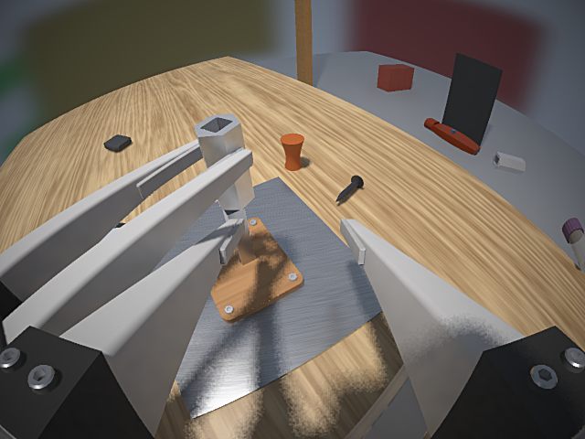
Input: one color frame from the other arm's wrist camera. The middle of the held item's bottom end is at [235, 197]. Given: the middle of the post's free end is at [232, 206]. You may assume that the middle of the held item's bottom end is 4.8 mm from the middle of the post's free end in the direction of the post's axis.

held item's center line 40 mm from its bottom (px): [216, 126]
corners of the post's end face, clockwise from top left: [220, 204], [237, 197], [244, 208], [227, 215]
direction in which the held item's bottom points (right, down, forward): [0.05, 0.65, 0.76]
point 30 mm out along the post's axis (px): [220, 155]
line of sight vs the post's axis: 49.7°
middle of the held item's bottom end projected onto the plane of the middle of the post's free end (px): [237, 204]
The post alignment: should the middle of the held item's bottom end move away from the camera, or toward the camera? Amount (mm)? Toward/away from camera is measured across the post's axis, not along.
toward, 0.5 mm
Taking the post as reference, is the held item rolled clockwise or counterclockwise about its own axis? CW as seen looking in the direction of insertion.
counterclockwise
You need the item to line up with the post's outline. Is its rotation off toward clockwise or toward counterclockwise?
It's off toward counterclockwise.
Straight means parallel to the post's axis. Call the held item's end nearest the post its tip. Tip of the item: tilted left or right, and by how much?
Right by 1.8°
